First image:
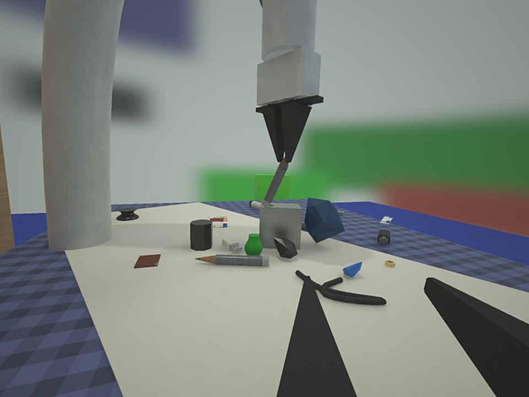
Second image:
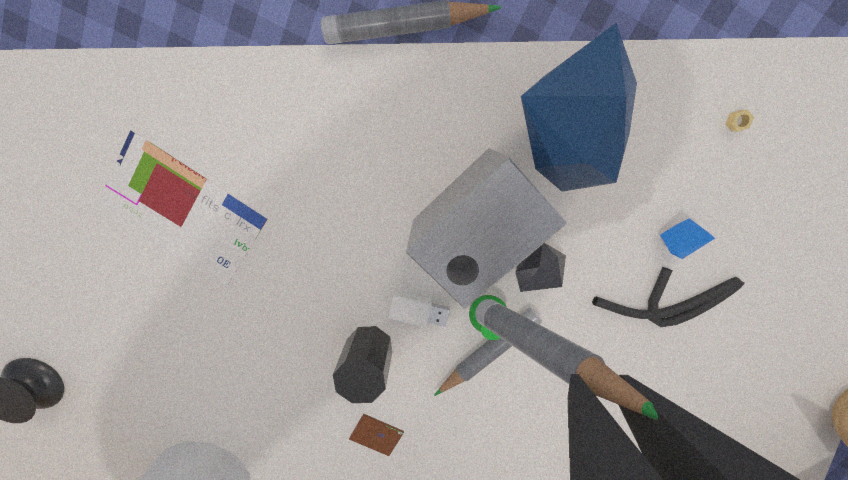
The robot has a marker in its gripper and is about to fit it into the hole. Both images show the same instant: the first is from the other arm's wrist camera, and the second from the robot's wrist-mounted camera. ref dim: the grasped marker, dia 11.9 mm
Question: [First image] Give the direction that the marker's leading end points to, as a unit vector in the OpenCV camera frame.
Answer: [-0.40, 0.88, 0.25]
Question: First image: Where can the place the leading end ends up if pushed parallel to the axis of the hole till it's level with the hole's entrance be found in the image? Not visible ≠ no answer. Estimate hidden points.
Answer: x=265, y=208
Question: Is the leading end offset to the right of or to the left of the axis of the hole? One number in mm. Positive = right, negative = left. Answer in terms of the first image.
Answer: -4.9
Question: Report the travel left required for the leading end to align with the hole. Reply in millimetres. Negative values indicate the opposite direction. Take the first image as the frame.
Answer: -4.9
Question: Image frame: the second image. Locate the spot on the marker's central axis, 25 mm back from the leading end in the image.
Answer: x=518, y=330
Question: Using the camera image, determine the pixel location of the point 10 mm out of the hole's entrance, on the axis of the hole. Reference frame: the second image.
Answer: x=464, y=279
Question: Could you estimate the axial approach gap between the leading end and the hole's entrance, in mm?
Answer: 3.0
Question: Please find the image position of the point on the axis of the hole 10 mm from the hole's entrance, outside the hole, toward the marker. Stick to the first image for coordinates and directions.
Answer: x=268, y=198
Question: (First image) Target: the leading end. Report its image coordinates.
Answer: x=265, y=206
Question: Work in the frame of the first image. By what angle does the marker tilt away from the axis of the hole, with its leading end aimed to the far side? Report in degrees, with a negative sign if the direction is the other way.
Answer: +7
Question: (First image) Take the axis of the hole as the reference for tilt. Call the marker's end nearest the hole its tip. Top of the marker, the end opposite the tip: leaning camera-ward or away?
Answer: Camera-ward
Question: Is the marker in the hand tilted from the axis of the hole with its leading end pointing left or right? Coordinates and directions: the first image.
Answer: Left
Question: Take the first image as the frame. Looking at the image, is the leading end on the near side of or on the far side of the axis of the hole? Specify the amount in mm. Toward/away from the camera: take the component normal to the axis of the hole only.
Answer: 20.8 mm to the near side
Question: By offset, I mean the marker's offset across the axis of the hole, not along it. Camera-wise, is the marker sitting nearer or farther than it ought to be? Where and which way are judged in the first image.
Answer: nearer
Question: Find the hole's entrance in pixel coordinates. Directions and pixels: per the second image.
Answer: x=462, y=270
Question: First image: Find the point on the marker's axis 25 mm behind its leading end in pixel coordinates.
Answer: x=272, y=189
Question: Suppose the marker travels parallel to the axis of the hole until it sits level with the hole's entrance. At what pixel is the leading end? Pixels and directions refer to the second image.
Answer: x=485, y=308
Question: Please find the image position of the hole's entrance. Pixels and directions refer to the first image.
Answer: x=268, y=205
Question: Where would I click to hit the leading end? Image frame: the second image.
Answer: x=486, y=311
